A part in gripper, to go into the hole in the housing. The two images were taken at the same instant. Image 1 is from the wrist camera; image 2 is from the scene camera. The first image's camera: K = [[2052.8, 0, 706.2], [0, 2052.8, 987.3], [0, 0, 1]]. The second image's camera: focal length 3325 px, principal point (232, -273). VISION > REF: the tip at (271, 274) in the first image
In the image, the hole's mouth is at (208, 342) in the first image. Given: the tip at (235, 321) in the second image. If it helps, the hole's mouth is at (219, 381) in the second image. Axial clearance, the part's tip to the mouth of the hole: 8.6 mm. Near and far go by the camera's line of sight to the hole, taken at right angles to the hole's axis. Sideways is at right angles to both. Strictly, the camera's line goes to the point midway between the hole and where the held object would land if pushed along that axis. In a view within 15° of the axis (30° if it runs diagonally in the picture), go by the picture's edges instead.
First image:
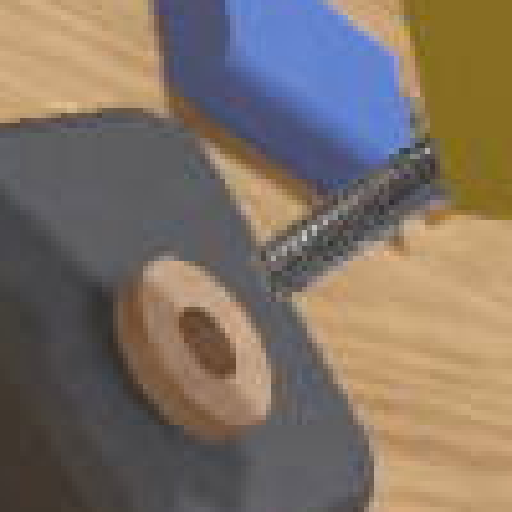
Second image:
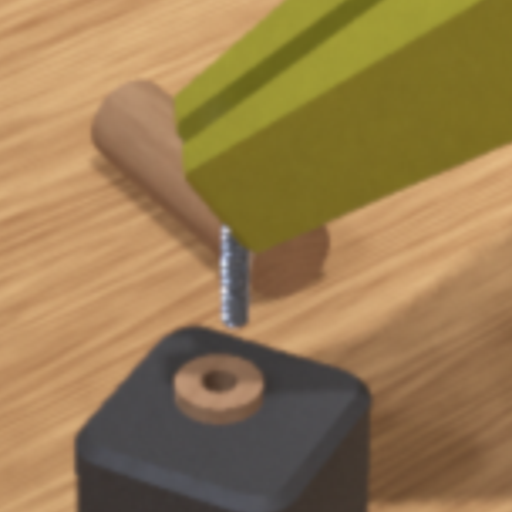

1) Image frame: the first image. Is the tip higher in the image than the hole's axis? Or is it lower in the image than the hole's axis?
higher
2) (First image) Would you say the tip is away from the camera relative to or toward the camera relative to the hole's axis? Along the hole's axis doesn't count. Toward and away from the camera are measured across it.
toward
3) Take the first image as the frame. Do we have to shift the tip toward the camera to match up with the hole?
no
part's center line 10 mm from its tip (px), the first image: (386, 198)
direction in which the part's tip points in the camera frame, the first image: [-0.83, 0.31, 0.47]
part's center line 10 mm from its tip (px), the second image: (235, 261)
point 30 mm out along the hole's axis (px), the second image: (219, 200)
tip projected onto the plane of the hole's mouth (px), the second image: (235, 372)
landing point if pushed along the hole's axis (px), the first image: (178, 335)
